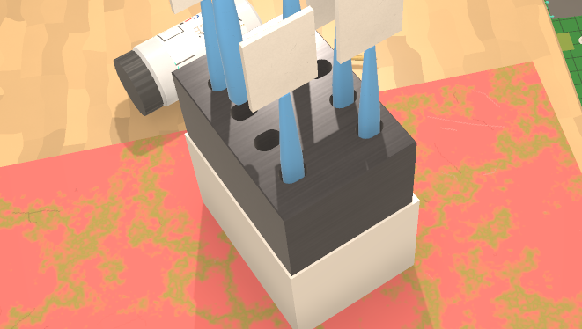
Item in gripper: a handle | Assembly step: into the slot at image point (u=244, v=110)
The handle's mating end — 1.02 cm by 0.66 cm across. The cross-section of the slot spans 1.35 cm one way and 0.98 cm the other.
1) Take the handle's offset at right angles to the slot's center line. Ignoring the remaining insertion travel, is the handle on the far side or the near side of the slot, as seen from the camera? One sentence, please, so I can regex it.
It is on the near side.
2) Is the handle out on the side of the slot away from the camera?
No
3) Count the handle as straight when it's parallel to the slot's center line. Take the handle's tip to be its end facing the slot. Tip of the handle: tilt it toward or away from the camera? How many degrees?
Away, 4°
